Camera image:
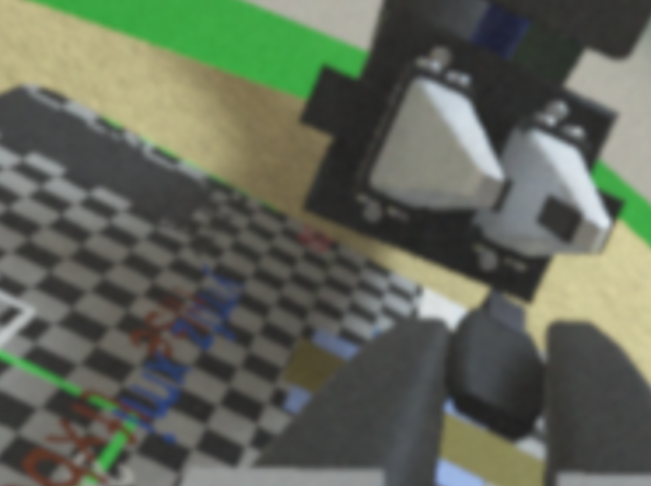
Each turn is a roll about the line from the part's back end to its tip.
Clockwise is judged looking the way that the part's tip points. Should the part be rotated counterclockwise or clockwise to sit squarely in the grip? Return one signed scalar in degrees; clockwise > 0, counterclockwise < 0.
-30
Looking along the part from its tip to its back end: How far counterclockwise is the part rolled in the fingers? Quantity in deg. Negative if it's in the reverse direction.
+30
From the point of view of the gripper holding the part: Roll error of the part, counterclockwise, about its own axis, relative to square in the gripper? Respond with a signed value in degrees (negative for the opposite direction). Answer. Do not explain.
-30
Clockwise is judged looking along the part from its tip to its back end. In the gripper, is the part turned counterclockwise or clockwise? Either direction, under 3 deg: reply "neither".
Counterclockwise
